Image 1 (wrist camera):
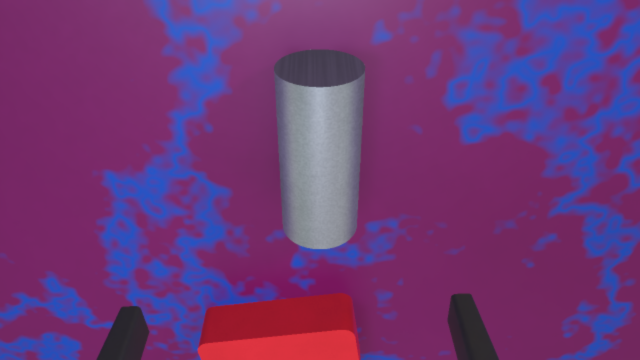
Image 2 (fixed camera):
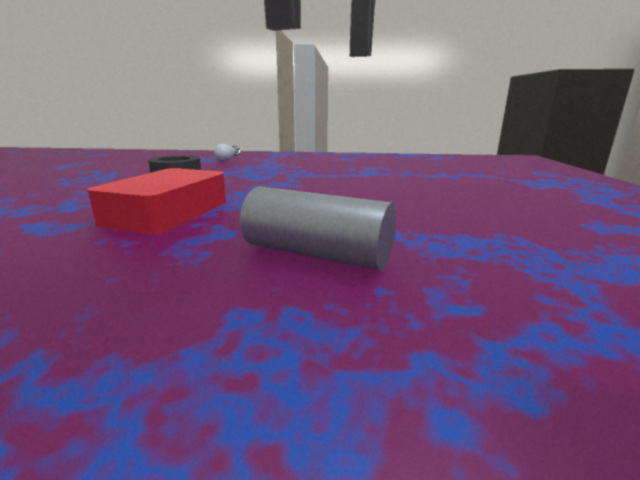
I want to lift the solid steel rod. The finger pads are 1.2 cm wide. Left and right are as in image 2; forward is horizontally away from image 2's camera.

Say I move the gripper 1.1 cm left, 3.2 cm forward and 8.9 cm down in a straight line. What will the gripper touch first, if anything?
The solid steel rod
